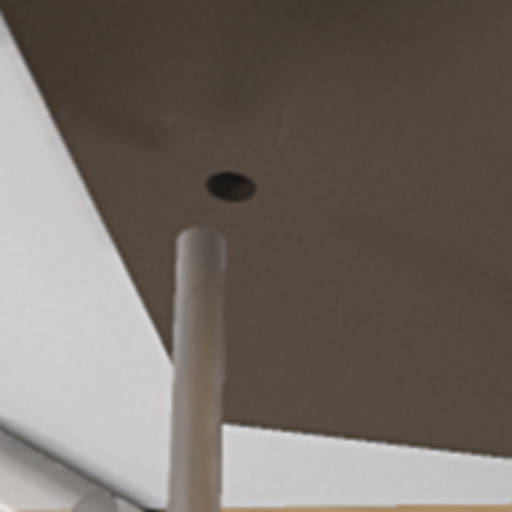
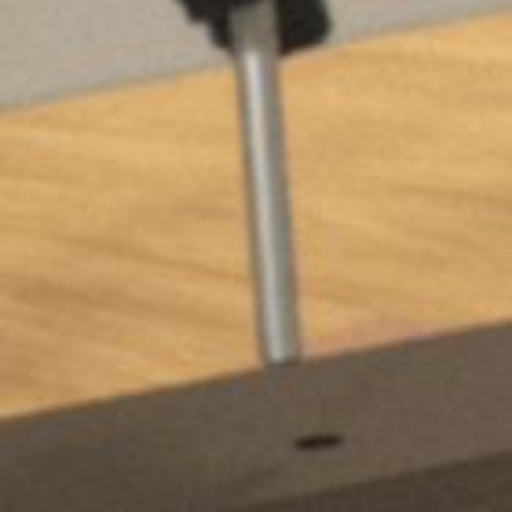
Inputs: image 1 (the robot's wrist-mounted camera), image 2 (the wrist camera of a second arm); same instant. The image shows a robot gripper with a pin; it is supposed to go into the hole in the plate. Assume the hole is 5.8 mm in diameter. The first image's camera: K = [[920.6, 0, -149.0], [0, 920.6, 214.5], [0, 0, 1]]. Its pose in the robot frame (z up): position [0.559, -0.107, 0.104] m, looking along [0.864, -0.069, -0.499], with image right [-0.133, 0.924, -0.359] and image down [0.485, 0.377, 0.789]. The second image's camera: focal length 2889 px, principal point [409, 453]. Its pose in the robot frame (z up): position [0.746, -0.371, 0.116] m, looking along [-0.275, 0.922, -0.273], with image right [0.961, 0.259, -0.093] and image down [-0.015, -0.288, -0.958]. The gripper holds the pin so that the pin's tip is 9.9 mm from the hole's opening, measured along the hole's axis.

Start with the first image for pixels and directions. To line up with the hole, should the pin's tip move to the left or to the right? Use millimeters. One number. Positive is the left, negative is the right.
-2.1

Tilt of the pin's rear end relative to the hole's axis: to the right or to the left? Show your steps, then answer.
Leading end at [201, 234]
30 mm back along its center line: [194, 494]
If it were straight, that would be at [149, 481]
The difference has a component of 47.3 px to the right
At about 11.17 px/mm, that's 47.3 / 11.17 = 4.2 mm
Its rear end leans asin(4.2 / 30) = 8° that way, so its leading end points to the left
Answer: Right

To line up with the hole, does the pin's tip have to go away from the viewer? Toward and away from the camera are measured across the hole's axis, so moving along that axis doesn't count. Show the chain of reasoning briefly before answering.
The first image: leading end at [201, 234], hole at [230, 187]
The second image: leading end at [280, 364], hole at [318, 442]
Let g be the gap along the axis, d the offset away from the first image's camera, and s the offset to the right in the first image
s ≈ -2.1 mm
In the first image it looks 5.8 mm out along the axis: 0.78 g + 0.62 d + 0.01 s = 5.8
In the second image it looks -3.2 mm across the axis (right is positive): 1.0 d - 0.03 s = -3.2
Solving: g = 10.1 mm, d = -3.3 mm
Answer: Yes
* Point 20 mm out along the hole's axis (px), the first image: [202, 328]
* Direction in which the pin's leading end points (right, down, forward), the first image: [0.22, -0.82, 0.52]
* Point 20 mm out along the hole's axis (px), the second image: [299, 268]
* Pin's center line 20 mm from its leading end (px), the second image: [266, 183]
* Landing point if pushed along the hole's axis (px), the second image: [290, 450]
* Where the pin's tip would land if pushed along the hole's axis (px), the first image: [215, 167]
